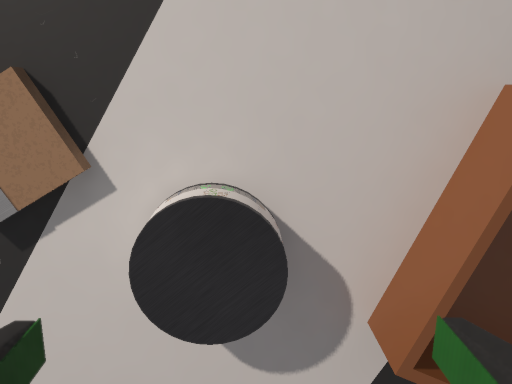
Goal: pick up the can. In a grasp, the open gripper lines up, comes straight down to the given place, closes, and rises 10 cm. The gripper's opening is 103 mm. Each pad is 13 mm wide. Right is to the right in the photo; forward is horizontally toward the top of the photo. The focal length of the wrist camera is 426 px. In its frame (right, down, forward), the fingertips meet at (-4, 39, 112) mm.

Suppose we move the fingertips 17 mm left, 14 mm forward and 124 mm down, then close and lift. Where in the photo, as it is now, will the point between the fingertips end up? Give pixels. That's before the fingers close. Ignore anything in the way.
(211, 183)

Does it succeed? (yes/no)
no

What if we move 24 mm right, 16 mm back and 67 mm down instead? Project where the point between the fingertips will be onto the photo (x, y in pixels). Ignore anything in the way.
(299, 282)

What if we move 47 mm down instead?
(242, 266)

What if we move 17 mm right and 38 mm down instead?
(290, 276)

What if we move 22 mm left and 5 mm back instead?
(159, 356)

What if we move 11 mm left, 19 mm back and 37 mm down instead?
(212, 328)

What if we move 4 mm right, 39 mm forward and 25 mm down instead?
(253, 173)

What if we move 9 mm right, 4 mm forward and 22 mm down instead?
(271, 284)
